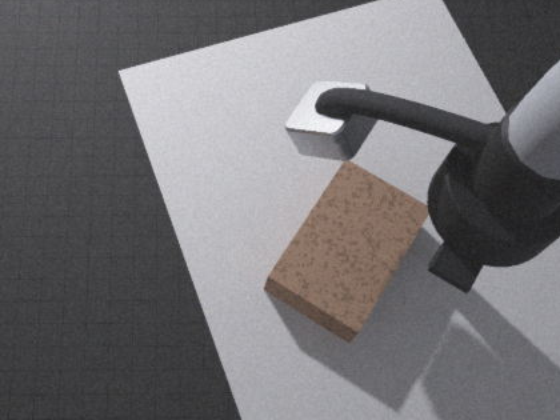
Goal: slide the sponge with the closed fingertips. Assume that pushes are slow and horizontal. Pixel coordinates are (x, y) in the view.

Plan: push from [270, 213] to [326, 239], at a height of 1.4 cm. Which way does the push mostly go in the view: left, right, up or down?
right

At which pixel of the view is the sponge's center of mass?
[347, 249]

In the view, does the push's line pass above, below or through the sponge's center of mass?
Through it

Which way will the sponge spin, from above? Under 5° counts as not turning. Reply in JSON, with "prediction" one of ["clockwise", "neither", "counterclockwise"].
{"prediction": "neither"}
